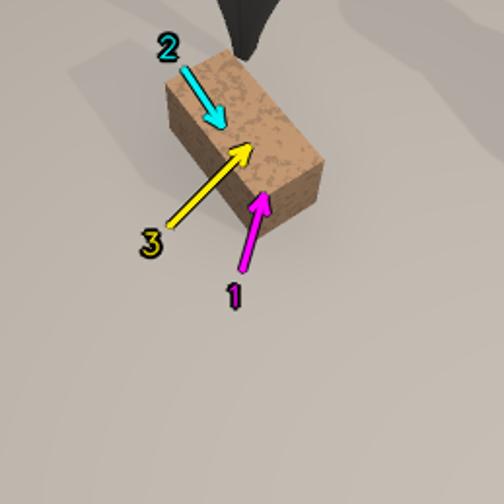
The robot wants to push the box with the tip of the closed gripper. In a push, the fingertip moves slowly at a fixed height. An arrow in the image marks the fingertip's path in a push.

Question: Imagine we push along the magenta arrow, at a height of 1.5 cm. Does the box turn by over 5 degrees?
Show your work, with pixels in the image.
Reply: The push goes from (242, 269) to (263, 196).
In the image, it goes mostly up.
The center of mass is at (241, 143).
The push's line passes right of the center of mass.
Pushing up, right of the center of mass, turns it counterclockwise.
Answer: Yes
